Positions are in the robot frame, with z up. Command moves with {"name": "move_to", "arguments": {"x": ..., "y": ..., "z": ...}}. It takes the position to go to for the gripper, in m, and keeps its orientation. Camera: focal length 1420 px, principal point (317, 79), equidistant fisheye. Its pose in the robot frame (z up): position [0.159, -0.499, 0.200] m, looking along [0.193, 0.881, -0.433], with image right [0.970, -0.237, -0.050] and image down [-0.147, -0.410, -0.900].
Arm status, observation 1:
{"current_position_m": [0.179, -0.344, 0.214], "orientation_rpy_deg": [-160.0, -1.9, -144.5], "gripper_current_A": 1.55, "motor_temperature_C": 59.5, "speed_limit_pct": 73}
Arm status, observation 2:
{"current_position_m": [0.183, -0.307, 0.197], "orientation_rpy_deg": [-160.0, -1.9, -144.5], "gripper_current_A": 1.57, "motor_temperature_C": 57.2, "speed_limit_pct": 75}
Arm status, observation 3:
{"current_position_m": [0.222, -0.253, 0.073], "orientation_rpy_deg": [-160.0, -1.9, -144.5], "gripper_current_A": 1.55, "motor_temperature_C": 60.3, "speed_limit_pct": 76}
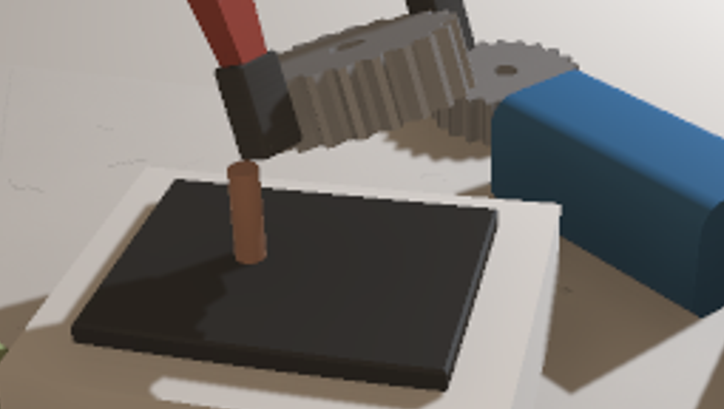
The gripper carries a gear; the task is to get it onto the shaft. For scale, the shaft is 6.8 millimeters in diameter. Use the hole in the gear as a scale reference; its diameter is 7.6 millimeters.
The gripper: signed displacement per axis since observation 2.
[0.039, 0.054, -0.124]
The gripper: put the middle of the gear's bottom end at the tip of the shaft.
{"name": "move_to", "arguments": {"x": 0.198, "y": -0.243, "z": 0.059}}
